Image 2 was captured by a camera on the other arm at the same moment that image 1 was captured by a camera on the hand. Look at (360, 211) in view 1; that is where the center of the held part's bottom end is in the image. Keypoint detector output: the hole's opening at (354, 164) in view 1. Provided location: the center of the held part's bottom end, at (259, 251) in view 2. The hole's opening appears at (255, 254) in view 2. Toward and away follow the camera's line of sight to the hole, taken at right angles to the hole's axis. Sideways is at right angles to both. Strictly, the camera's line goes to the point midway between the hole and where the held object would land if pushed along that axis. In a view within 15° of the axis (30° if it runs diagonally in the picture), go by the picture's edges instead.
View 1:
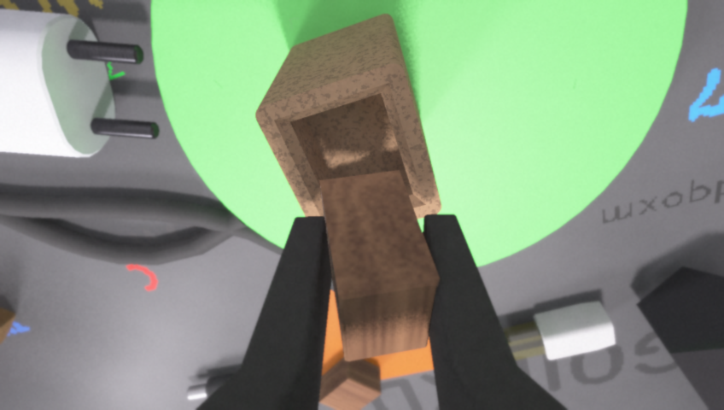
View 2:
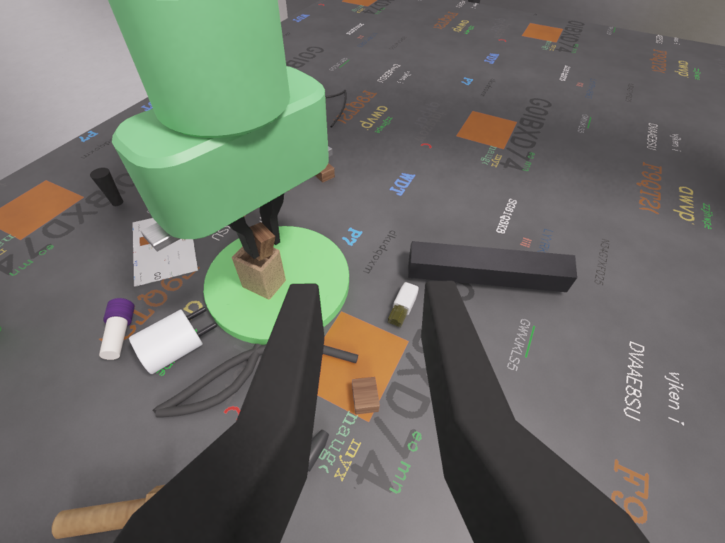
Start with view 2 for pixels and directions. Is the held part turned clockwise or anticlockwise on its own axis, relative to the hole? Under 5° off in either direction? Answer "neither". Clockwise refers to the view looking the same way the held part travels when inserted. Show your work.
Across its leading end, its midline runs from (252, 254) to (265, 248)
Matched to the hole, that would run from (254, 255) to (263, 246)
So it's rolled about 17° clockwise
Final answer: Clockwise
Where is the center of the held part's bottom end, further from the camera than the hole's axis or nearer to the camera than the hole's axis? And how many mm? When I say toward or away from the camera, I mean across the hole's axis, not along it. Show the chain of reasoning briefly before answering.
View 2: leading end at (259, 251), hole at (255, 254)
View 1: leading end at (360, 211), hole at (354, 164)
Let g be the gap along the axis, d the offset away from view 2's camera, and s the offset to the right in view 2
s ≈ 3.0 mm
In view 2 it looks 1.7 mm out along the axis: 0.69 g + 0.72 d = 1.7
In view 1 it looks 7.7 mm out along the axis: 0.49 g - 0.82 d + 0.29 s = 7.7
Solving: g = 6.9 mm, d = -4.2 mm
Final answer: 4.2 mm nearer
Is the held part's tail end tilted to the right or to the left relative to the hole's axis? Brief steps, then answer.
Leading end at (259, 251)
20 mm back along its center line: (261, 233)
If it were straight, that would be at (253, 232)
The difference has a component of 6.7 px to the right
At about 1.41 px/mm, that's 6.7 / 1.41 = 4.8 mm
Its tail end leans asin(4.8 / 20) = 14° that way, so its leading end points to the left
Final answer: Right
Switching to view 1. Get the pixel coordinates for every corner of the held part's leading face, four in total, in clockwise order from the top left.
(322, 180), (395, 170), (392, 237), (329, 247)
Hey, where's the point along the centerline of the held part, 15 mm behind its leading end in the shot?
(378, 285)
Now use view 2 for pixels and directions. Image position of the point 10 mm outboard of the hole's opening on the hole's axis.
(253, 245)
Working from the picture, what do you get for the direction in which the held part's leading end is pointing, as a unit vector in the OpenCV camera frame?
[-0.26, 0.62, 0.74]
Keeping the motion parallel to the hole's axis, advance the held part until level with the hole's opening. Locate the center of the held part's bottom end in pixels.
(260, 257)
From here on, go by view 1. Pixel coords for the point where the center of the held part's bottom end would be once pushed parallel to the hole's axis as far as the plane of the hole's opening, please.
(361, 189)
